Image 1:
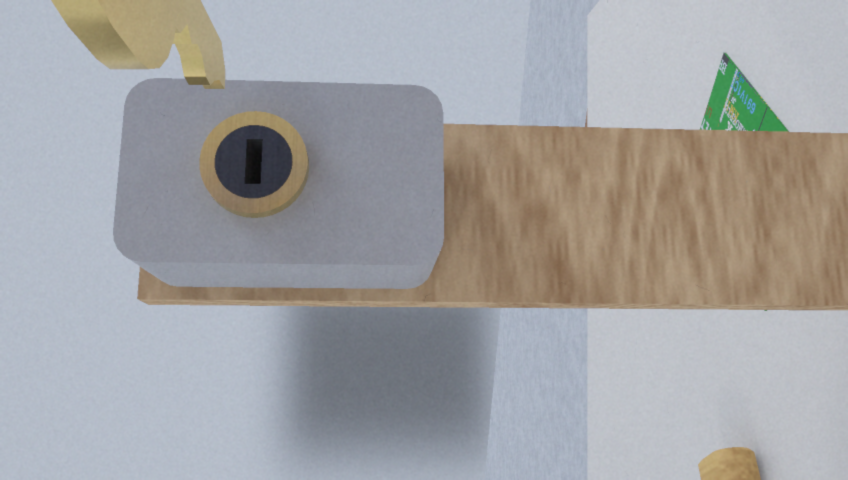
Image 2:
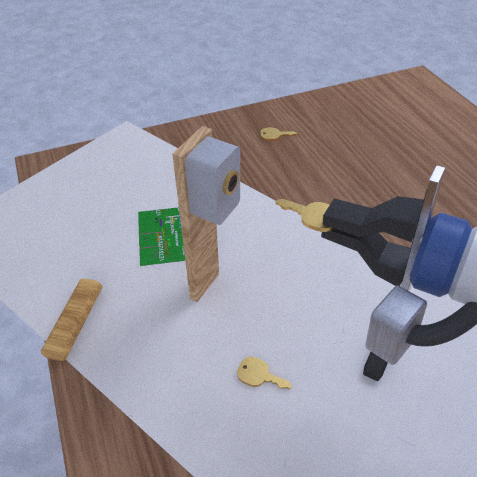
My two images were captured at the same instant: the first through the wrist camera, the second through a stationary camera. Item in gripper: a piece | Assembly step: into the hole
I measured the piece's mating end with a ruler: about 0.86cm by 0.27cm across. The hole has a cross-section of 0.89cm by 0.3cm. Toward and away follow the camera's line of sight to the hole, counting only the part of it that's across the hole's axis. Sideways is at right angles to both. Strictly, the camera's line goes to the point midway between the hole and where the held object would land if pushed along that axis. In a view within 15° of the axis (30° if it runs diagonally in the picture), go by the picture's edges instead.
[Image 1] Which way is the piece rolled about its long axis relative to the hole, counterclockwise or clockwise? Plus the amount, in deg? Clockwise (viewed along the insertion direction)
0 degrees
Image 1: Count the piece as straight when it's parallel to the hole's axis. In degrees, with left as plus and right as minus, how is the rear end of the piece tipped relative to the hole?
+3°
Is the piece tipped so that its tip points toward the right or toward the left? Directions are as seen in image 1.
Its tip points toward the right.
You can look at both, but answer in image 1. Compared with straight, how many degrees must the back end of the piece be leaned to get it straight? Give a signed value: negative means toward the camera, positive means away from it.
-2°
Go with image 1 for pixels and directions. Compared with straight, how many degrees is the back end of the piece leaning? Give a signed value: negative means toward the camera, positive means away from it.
+2°
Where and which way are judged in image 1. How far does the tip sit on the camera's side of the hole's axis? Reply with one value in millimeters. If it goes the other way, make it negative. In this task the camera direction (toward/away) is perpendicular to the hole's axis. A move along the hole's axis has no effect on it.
1.9
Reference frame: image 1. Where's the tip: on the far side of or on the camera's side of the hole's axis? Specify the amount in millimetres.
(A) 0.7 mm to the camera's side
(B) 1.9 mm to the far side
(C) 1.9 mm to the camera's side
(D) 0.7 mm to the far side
C
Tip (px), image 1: (215, 80)
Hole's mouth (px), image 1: (253, 161)
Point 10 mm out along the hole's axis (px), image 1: (245, 143)
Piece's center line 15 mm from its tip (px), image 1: (184, 26)
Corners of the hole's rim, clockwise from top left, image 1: (246, 138), (262, 139), (260, 184), (244, 183)
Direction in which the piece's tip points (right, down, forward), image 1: [-0.02, 0.23, 0.97]
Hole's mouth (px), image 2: (232, 183)
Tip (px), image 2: (276, 202)
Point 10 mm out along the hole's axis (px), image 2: (243, 187)
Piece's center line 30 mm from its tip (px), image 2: (311, 213)
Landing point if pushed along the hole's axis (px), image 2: (231, 185)
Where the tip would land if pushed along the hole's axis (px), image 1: (256, 170)
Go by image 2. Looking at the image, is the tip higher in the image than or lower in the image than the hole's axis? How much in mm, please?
Lower, 1.7 mm
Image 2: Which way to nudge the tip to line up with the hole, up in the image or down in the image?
Up
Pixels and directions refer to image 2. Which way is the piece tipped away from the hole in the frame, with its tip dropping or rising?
dropping
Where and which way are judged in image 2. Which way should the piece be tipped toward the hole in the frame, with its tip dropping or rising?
rising
